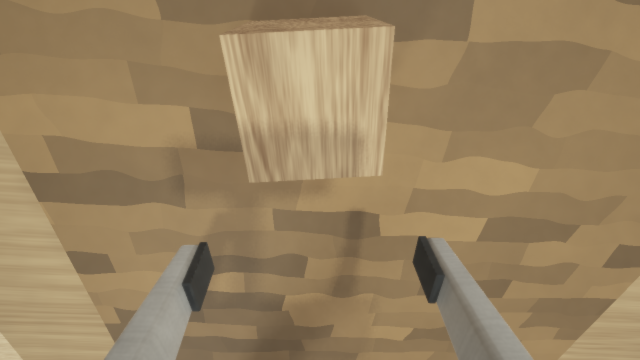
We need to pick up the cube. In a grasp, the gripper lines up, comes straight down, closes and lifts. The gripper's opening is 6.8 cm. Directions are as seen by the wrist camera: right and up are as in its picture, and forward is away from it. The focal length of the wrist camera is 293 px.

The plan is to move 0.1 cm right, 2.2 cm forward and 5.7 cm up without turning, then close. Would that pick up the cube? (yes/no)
yes

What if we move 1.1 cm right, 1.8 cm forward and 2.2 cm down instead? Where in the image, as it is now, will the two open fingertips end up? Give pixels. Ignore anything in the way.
(255, 299) and (426, 294)

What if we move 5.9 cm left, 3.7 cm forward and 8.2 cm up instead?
(113, 55) and (262, 53)

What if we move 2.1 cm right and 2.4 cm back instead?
(261, 279) and (528, 270)

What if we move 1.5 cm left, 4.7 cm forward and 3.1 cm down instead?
(216, 294) and (354, 289)

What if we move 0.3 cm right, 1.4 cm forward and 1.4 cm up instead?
(234, 209) and (412, 204)
